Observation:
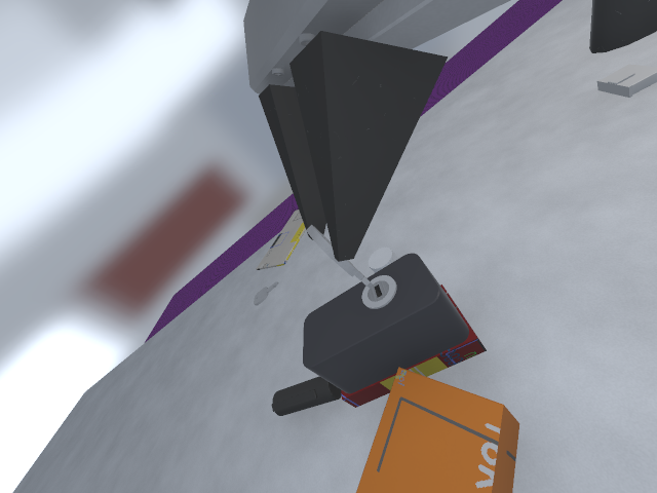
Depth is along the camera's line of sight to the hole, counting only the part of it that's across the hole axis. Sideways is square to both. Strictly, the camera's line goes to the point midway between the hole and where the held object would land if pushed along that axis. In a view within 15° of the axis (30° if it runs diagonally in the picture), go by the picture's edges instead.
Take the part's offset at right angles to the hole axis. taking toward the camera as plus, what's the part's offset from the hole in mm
+4.8 mm
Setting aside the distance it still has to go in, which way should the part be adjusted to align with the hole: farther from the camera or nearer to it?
Farther
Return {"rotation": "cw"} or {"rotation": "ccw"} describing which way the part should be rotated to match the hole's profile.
{"rotation": "cw"}
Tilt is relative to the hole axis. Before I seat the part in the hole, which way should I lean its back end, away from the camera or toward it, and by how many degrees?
Away from the camera, by 8 degrees.
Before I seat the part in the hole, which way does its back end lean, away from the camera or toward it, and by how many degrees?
Toward the camera, by 8 degrees.
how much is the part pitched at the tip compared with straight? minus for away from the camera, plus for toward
-8°
